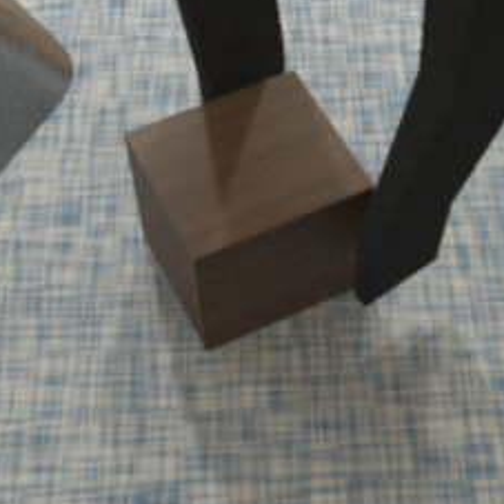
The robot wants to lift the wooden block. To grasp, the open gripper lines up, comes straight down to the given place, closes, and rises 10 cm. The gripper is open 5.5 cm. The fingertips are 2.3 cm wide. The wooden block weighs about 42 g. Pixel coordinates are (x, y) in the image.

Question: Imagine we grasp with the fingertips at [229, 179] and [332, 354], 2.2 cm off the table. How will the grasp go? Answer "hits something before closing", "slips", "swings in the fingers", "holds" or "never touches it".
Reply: hits something before closing
